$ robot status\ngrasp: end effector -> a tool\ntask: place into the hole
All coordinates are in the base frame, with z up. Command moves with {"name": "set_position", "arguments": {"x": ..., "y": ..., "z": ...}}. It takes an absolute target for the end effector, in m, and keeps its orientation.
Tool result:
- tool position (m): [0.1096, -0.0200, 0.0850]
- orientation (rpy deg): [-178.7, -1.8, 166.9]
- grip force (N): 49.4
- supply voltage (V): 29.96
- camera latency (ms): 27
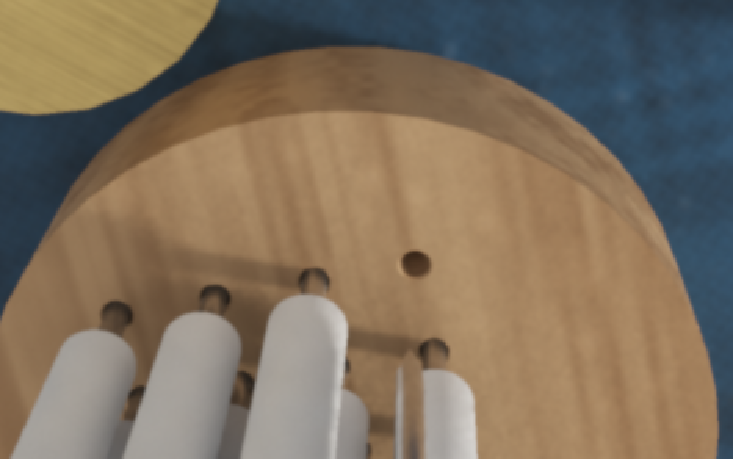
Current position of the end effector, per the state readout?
[0.1096, -0.0200, 0.0850]
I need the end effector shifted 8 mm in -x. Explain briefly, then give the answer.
Now at [0.1096, -0.0200, 0.0850]
Move by [-0.0080, 0.0000, 0.0000]
x: 0.1096 - 0.0080 = 0.1016
y: -0.0200 + 0.0000 = -0.0200
z: 0.0850 + 0.0000 = 0.0850
Final answer: {"name": "set_position", "arguments": {"x": 0.1016, "y": -0.0200, "z": 0.0850}}
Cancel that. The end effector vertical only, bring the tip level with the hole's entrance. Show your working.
Now at [0.1096, -0.0200, 0.0850]
Move by [0.0000, 0.0000, -0.0166]
x: 0.1096 + 0.0000 = 0.1096
y: -0.0200 + 0.0000 = -0.0200
z: 0.0850 - 0.0166 = 0.0684
Final answer: {"name": "set_position", "arguments": {"x": 0.1096, "y": -0.0200, "z": 0.0684}}
